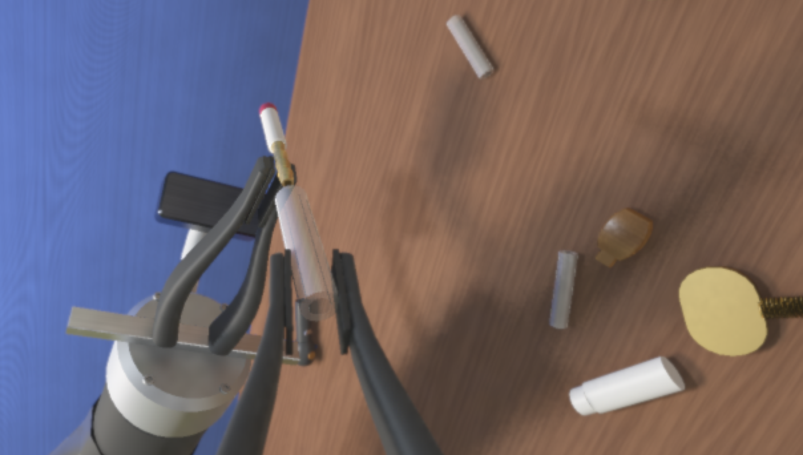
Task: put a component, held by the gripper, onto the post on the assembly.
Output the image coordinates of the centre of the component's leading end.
(291,198)
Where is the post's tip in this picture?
(288,183)
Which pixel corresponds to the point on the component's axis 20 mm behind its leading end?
(302,240)
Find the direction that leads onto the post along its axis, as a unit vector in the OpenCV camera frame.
[-0.15, -0.59, 0.79]
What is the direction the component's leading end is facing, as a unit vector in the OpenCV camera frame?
[-0.15, -0.59, 0.79]
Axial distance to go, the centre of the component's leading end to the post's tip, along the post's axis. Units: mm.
11 mm
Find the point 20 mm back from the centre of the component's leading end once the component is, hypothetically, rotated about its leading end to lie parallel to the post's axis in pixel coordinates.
(302,240)
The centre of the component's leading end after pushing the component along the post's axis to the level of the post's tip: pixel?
(285,178)
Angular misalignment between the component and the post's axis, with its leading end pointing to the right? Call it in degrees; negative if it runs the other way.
0
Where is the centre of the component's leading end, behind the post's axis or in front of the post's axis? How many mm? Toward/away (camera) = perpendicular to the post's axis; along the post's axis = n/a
2 mm in front
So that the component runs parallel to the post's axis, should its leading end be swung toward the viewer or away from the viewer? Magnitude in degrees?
0 deg
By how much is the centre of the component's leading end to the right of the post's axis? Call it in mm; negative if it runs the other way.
0
